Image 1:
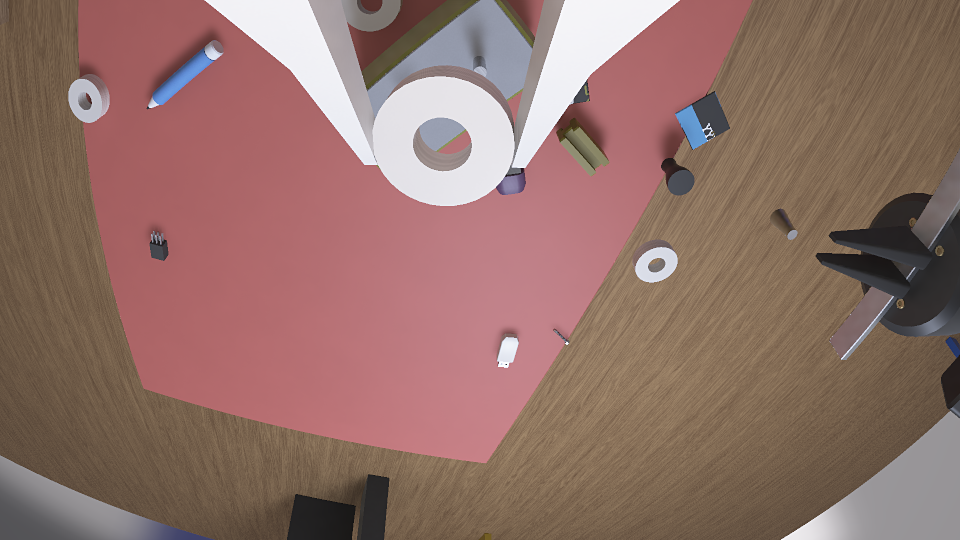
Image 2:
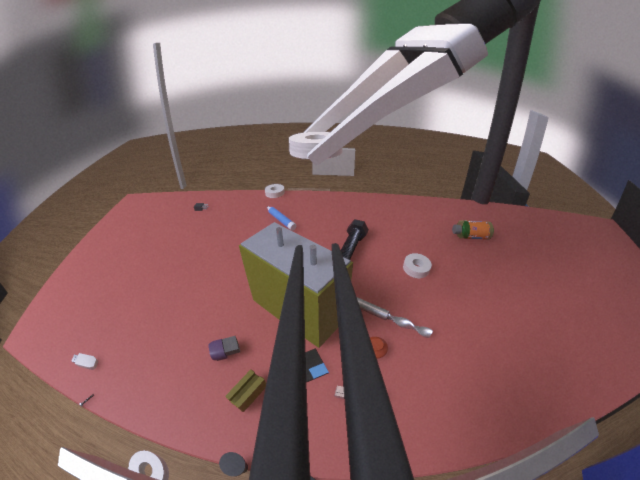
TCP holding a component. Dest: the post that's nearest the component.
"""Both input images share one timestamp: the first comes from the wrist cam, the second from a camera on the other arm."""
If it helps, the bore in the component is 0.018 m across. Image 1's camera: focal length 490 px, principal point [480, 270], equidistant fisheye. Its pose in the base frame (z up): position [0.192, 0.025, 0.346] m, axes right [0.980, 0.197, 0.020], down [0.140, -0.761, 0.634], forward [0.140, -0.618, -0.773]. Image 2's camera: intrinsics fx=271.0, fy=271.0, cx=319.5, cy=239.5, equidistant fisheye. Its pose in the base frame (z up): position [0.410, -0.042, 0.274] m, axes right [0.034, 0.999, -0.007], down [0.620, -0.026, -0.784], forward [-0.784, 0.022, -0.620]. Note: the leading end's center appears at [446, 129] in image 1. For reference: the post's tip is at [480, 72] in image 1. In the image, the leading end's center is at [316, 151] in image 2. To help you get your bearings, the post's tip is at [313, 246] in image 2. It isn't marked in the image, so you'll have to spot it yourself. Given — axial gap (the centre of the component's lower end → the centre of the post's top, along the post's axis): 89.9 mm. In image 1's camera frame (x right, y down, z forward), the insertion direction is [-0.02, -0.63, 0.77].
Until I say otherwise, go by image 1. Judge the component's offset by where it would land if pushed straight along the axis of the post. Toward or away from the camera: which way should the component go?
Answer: Away from the camera

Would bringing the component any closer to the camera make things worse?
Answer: Yes

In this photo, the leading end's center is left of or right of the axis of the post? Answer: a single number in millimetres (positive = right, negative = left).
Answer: -12.7

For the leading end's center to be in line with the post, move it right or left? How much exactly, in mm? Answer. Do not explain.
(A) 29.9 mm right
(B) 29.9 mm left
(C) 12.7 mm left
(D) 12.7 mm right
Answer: D

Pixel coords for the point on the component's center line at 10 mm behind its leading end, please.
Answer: [443, 141]

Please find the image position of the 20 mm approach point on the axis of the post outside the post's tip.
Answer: [480, 84]

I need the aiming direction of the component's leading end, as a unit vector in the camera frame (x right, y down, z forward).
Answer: [0.05, -0.63, 0.78]

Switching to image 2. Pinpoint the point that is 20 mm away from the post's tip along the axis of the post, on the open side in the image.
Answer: [312, 229]

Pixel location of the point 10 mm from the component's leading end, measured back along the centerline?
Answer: [315, 140]

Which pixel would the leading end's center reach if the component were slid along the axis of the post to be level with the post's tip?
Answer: [317, 237]

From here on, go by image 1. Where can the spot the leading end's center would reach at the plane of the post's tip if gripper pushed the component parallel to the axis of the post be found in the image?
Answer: [454, 59]
